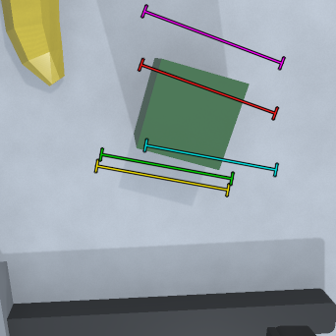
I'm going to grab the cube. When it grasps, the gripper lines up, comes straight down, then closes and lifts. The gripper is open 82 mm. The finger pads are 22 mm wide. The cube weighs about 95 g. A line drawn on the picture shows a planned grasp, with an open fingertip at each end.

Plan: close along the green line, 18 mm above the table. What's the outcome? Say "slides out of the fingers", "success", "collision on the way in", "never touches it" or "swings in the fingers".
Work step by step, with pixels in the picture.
Open fingertips: [101, 154] and [231, 178]
Way in: clear.
The fingers overlap it by 29 mm from their tips.
They meet a corner or a slope.
That's too steep for friction to hold.
Answer: slides out of the fingers
